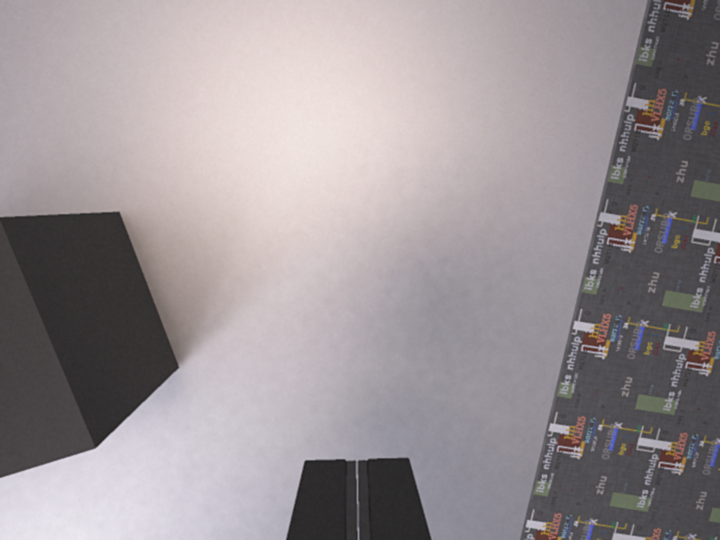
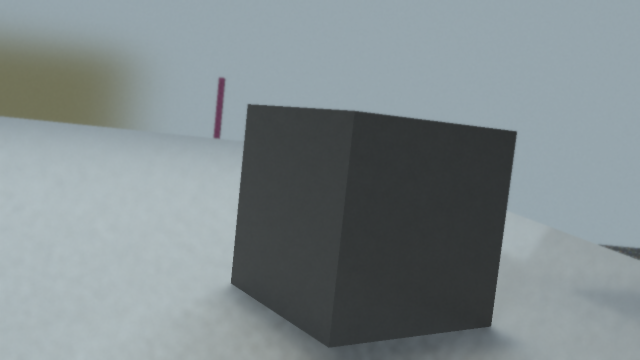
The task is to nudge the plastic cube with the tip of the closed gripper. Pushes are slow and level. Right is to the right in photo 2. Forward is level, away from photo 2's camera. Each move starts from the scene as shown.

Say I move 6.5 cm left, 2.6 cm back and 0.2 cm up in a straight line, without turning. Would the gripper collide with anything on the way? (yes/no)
no

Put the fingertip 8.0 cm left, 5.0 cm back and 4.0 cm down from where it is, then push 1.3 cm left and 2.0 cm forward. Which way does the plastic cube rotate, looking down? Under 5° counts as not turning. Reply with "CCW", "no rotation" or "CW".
CW

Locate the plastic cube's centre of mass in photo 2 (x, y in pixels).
(365, 211)

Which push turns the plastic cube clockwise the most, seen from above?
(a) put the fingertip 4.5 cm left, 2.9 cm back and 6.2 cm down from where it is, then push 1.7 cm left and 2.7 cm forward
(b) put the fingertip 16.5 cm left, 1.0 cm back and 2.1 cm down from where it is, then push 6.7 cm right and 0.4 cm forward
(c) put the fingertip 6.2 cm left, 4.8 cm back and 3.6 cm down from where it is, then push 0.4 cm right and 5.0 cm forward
(b)

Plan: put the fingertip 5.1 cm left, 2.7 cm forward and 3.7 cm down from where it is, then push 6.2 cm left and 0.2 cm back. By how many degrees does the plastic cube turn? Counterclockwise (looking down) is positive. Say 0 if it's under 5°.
51
